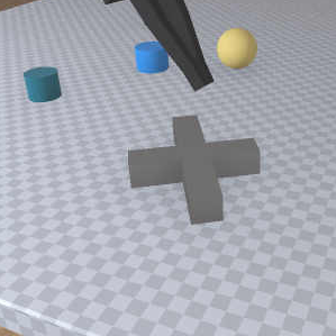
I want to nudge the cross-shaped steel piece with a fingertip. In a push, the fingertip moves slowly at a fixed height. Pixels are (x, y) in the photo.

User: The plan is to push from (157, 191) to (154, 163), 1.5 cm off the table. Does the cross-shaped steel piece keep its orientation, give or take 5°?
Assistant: No
